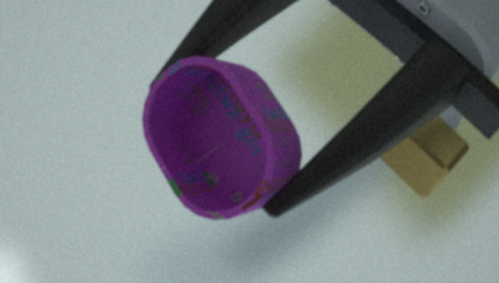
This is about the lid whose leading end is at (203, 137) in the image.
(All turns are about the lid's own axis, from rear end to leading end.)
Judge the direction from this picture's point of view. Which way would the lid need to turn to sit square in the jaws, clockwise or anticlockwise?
anticlockwise
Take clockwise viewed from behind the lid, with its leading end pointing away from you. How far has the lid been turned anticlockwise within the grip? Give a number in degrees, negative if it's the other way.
+13
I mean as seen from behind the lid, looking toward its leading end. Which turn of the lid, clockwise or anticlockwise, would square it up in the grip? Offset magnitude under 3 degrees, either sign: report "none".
clockwise
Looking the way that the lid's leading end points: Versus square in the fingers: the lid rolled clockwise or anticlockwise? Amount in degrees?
anticlockwise, 13 degrees
